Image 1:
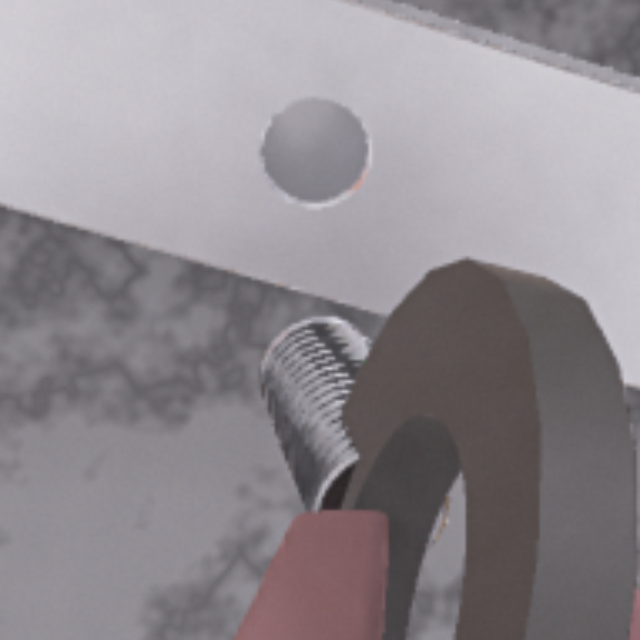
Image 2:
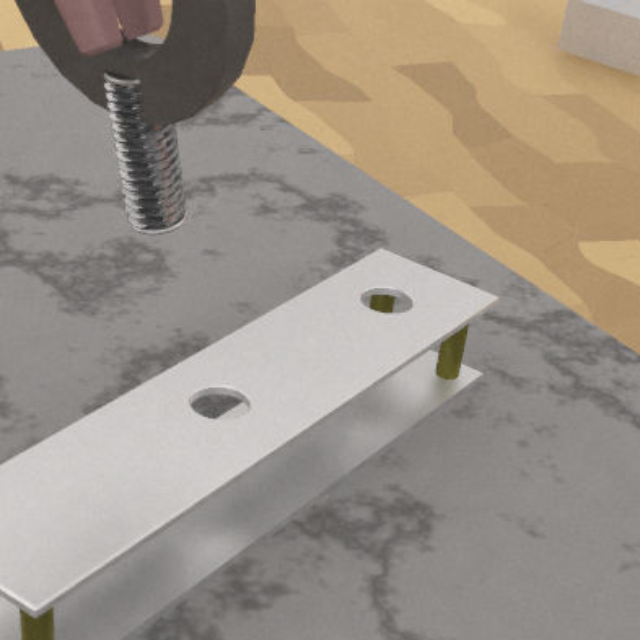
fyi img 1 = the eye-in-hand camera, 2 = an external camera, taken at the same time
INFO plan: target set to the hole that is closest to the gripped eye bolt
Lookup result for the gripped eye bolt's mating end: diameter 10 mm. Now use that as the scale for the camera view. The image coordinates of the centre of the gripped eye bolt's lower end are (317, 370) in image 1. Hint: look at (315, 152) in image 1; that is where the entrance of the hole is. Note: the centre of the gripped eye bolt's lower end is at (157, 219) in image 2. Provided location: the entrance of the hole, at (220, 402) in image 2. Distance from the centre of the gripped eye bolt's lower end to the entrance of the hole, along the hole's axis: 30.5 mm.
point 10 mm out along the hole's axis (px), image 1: (318, 170)
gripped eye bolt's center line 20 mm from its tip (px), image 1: (366, 476)
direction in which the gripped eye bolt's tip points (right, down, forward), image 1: [-0.27, -0.18, 0.94]
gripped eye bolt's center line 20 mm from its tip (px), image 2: (140, 102)
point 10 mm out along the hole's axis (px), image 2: (223, 351)
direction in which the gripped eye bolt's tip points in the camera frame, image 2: [0.07, 0.69, 0.72]
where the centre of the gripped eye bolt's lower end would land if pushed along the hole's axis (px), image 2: (153, 381)
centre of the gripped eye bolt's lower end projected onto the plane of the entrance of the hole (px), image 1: (308, 283)
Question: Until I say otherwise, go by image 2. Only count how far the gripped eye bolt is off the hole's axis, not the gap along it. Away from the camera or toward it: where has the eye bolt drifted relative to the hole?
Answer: Away from it
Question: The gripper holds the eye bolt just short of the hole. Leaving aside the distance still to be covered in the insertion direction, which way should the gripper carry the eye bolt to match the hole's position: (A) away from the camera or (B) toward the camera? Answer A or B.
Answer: B
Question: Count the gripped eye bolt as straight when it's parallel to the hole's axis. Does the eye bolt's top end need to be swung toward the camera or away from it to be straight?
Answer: The top end needs to be swung away from the camera.
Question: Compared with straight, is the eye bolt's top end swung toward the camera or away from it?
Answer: The top end is swung toward the camera.
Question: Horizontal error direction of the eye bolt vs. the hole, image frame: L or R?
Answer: L
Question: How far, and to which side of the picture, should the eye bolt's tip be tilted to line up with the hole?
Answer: 9° to the left
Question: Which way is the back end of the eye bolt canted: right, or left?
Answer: It's canted left.
